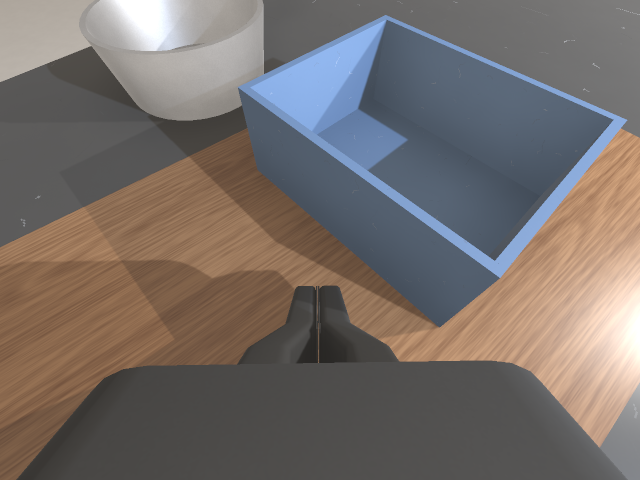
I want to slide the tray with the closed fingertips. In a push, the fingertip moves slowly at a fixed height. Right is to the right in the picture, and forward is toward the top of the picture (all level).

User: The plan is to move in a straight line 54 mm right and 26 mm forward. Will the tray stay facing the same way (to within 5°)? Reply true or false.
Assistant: false

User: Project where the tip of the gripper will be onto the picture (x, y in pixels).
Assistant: (436, 253)

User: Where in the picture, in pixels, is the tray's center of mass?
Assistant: (405, 159)

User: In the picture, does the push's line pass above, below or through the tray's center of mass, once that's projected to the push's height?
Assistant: Below it

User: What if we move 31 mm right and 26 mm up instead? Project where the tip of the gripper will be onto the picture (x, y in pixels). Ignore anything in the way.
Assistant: (406, 283)
